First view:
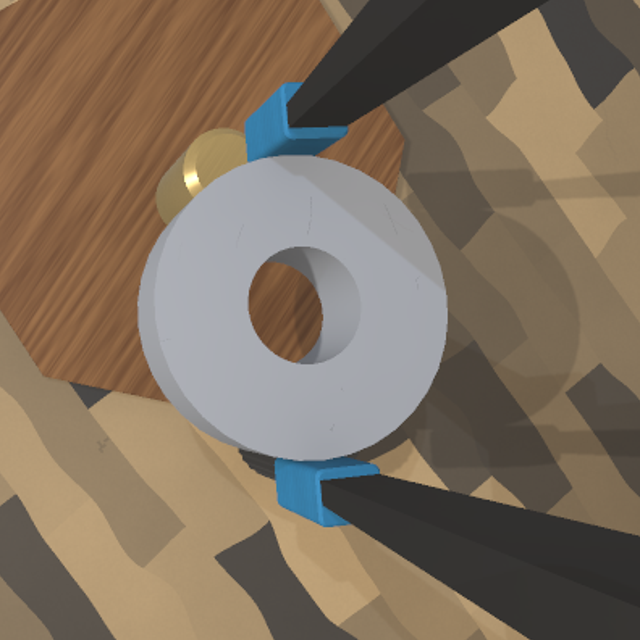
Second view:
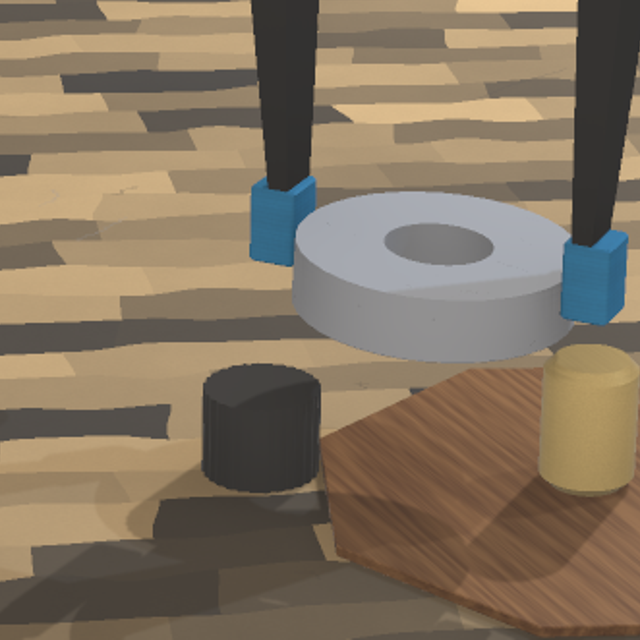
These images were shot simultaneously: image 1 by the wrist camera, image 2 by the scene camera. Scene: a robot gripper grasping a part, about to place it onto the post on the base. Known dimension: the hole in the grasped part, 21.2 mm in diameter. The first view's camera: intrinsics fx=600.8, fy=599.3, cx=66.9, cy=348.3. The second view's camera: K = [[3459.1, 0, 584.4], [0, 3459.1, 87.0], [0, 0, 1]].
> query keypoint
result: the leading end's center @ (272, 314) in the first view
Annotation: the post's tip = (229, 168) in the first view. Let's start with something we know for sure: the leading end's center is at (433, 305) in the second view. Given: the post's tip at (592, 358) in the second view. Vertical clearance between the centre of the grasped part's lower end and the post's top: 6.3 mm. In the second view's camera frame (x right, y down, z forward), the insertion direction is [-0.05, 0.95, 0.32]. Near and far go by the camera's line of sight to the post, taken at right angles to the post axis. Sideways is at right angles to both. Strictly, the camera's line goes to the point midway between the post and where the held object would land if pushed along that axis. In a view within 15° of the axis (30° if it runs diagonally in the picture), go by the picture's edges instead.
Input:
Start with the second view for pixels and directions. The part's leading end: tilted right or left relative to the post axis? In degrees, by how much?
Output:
2.3° left

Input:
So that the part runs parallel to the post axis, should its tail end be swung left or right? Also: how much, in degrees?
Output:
2.3° left

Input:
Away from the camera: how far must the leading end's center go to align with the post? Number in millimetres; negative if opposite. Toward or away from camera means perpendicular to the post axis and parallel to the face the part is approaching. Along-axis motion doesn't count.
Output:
-8

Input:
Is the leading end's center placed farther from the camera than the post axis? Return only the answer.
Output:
yes
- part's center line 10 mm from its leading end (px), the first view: (297, 307)
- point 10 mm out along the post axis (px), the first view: (249, 150)
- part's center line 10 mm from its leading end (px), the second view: (437, 257)
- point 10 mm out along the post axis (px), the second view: (595, 310)
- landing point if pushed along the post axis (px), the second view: (432, 335)
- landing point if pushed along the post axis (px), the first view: (258, 317)

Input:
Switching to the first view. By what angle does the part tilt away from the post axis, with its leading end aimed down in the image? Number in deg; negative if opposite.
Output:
2.3
